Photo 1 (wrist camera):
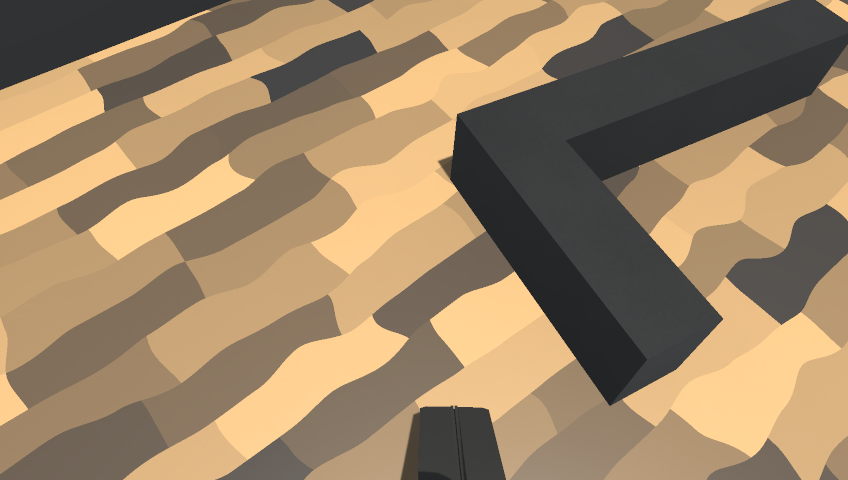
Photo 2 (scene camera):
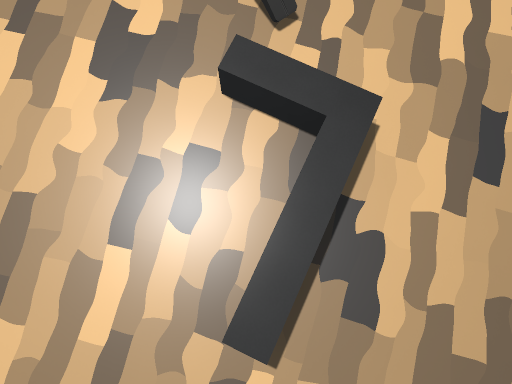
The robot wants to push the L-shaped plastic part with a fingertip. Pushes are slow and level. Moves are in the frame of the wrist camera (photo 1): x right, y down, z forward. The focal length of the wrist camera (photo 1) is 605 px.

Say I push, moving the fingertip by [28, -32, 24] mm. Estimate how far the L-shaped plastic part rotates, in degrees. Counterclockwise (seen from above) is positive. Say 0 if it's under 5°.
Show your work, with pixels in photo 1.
The push goes from [453, 414] to [561, 258].
In photo 1, it goes mostly up.
The center of mass is at [639, 145]. Projected to the push's height, it's at [631, 163].
The push's line passes through the center of mass.
Pushing up, through the center of mass, slides it with almost no turn.
Answer: 0
